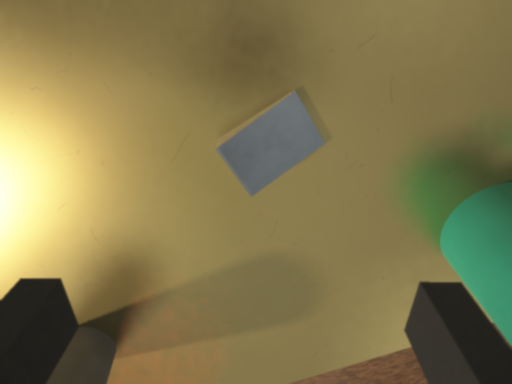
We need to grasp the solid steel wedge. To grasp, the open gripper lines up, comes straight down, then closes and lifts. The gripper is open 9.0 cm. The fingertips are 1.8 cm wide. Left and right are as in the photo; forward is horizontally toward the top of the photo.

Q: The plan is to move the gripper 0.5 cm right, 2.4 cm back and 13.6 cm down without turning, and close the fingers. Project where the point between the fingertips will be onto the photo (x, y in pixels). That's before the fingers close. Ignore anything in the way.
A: (259, 169)

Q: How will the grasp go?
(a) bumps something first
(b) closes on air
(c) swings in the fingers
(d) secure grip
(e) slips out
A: e

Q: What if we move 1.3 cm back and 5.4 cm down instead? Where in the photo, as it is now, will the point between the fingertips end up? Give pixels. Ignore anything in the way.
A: (247, 225)

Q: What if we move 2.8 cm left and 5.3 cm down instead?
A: (179, 201)

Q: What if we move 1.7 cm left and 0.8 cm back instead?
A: (179, 320)

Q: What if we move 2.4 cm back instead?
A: (242, 356)
